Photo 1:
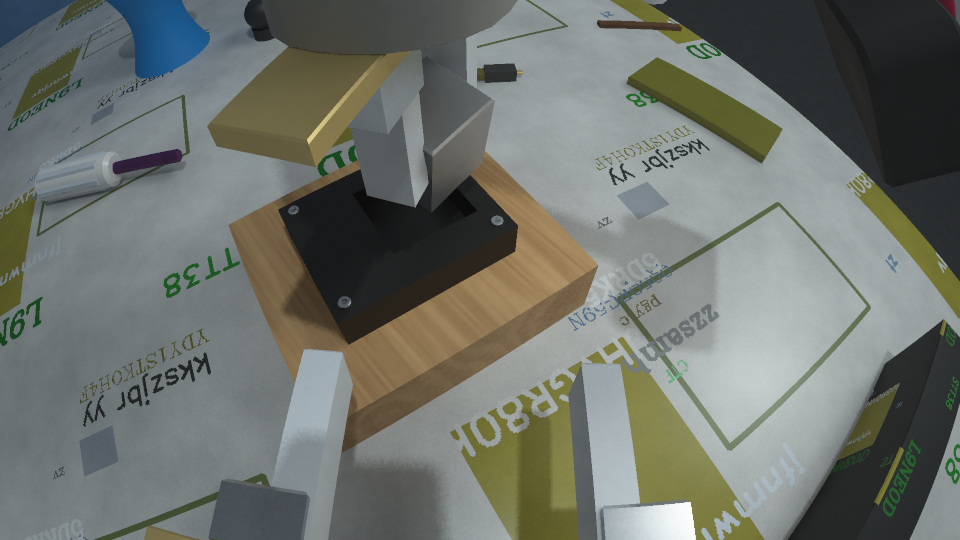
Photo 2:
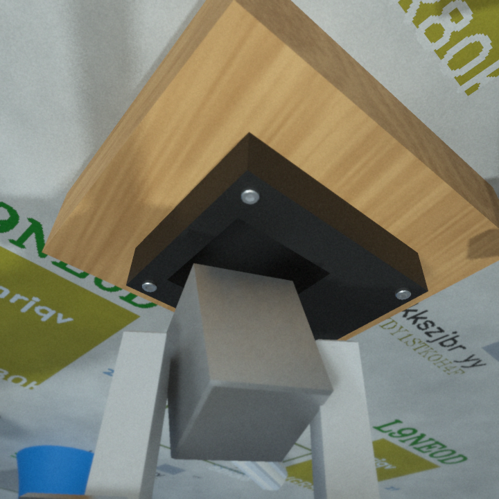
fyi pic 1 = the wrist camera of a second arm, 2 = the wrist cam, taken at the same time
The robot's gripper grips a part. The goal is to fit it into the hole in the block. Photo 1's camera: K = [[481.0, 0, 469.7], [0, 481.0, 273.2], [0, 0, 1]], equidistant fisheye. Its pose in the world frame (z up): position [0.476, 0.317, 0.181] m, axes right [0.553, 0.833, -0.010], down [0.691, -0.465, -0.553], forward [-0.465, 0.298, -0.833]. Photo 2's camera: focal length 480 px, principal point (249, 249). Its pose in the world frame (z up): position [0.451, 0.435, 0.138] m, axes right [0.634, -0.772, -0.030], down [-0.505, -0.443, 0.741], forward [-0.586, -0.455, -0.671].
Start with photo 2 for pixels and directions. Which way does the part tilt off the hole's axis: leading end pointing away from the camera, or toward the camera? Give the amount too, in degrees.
10° away
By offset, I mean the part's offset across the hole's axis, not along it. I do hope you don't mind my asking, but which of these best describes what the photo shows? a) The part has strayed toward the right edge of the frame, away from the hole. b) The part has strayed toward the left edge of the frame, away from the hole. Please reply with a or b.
b
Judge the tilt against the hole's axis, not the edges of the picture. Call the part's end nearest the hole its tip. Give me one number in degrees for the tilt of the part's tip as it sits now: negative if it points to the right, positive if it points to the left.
+12°
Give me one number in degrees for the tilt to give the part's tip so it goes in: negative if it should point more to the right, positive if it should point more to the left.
-12°
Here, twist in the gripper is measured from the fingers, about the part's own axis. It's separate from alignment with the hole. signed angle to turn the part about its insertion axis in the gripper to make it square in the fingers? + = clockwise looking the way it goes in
-19°
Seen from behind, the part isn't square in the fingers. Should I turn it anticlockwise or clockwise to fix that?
anticlockwise
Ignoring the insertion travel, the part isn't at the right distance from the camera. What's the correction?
Move it farther from the camera.
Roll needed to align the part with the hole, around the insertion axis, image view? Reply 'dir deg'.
cw 17
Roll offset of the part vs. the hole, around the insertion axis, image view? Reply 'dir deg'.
ccw 17
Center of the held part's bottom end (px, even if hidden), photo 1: (428, 165)
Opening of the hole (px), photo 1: (412, 201)
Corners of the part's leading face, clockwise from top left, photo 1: (376, 168), (425, 124), (479, 163), (431, 211)
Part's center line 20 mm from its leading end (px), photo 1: (428, 132)
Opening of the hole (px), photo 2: (247, 276)
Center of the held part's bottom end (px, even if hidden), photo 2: (226, 308)
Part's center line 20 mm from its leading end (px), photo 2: (238, 366)
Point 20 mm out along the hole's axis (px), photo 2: (245, 333)
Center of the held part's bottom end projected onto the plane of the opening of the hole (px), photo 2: (230, 264)
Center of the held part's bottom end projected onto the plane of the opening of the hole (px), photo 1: (431, 195)
